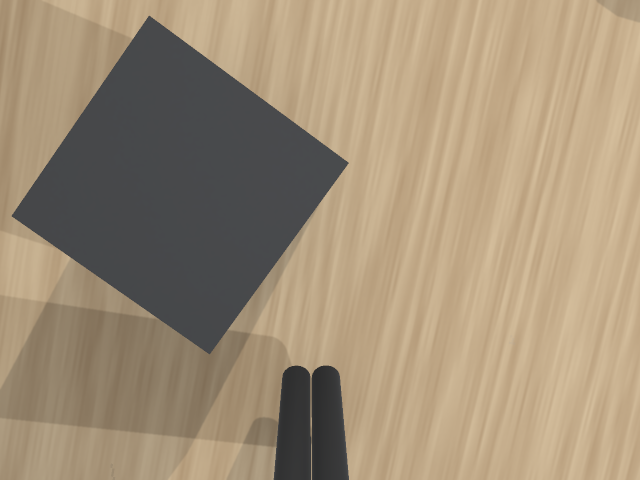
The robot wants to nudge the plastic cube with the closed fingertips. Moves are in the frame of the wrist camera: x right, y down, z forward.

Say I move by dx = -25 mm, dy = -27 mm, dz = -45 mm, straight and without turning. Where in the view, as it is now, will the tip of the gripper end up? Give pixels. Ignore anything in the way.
(84, 294)

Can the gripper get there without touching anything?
No.
